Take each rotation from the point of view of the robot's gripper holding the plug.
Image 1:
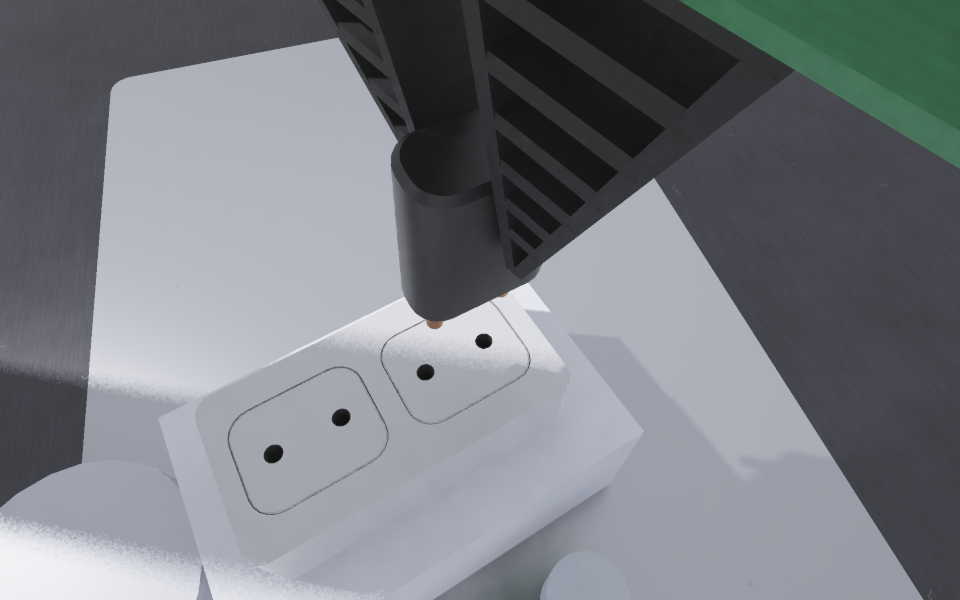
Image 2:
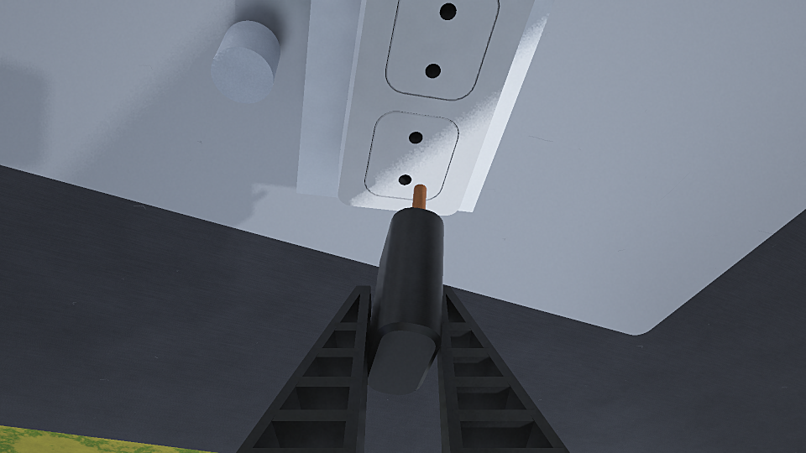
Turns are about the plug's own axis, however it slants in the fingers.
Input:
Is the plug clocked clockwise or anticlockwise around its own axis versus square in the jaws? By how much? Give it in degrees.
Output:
clockwise, 12.5°
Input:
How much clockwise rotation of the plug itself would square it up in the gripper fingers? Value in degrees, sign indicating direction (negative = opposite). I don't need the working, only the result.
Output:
-12.5
